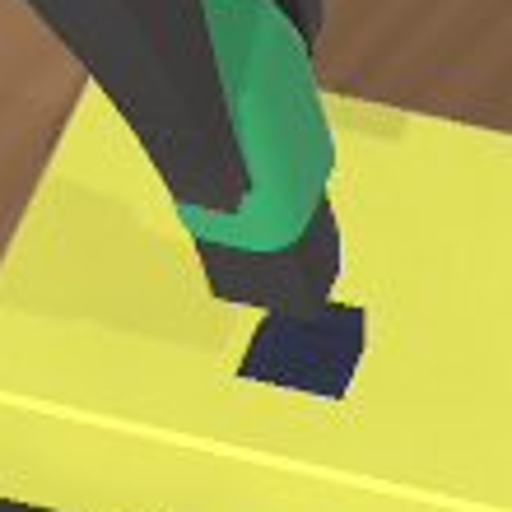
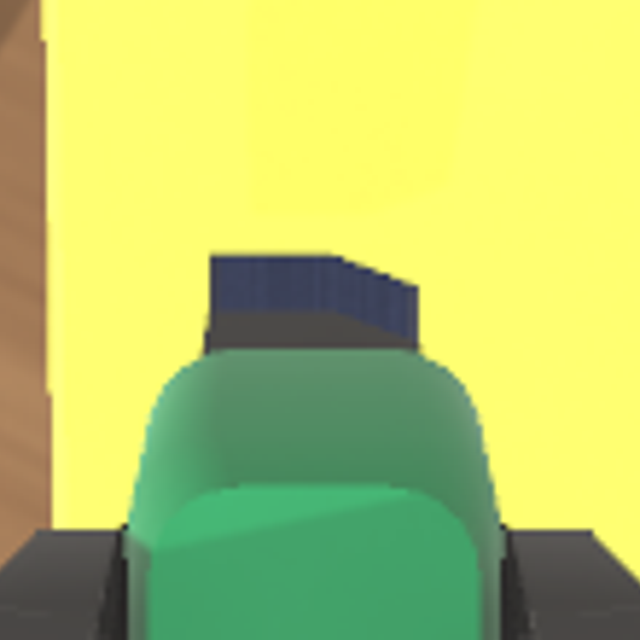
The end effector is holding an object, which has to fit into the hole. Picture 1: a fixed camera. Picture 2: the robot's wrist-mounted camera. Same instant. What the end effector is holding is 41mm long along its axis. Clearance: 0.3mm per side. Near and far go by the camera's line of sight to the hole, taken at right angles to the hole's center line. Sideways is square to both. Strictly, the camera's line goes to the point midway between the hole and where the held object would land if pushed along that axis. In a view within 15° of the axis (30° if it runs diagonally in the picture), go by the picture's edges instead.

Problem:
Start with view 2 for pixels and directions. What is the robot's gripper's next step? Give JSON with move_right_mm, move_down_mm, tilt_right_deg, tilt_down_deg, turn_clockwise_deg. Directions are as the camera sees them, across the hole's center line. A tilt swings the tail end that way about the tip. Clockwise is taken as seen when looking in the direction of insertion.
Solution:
{"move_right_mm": 0.0, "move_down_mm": -0.2, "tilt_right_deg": 0, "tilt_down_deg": 0, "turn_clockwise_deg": 0}

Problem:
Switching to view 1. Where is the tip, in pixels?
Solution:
(284, 268)

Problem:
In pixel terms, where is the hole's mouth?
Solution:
(307, 343)

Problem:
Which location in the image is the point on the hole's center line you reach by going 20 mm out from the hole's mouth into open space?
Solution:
(274, 241)

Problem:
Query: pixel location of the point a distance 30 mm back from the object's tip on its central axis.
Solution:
(231, 105)

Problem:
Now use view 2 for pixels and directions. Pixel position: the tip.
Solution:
(314, 415)

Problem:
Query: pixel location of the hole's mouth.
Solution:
(314, 357)

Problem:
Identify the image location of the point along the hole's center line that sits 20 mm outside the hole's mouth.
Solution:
(314, 432)

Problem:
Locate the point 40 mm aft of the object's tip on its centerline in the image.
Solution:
(314, 615)

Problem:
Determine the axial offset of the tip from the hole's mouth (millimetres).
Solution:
15.0 mm

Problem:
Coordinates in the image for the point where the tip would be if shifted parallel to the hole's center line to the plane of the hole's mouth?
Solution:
(314, 360)

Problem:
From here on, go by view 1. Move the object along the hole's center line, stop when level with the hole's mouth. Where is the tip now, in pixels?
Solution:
(309, 344)

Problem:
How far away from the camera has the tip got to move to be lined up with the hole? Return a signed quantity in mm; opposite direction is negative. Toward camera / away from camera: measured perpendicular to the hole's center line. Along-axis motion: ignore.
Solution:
0.1
